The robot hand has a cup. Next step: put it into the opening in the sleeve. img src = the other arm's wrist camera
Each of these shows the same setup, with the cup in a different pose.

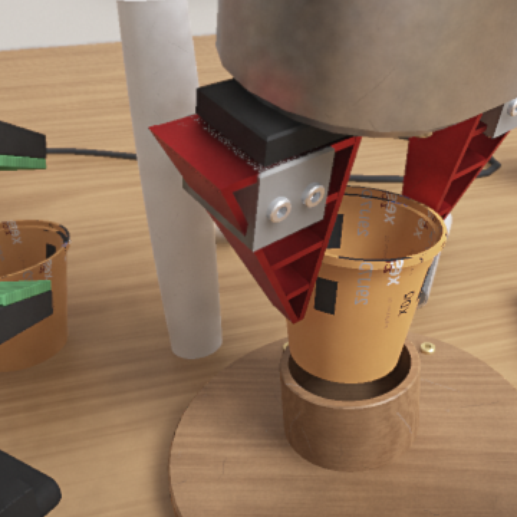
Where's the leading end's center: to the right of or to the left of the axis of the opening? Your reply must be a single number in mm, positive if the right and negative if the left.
-1
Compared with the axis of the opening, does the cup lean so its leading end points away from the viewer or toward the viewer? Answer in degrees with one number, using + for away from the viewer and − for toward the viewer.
-1
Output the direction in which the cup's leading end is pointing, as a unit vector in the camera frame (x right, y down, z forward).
[-0.09, 0.92, 0.37]
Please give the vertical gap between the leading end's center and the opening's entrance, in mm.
2

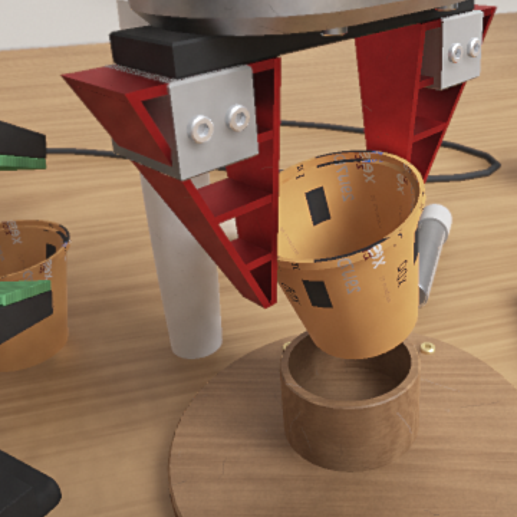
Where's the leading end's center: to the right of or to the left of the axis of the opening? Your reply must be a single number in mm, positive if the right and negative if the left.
4
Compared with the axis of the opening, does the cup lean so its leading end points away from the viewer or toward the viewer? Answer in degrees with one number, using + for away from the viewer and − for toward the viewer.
11
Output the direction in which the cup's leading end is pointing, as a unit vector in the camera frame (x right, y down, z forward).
[0.22, 0.81, 0.54]
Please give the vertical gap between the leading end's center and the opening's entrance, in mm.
11
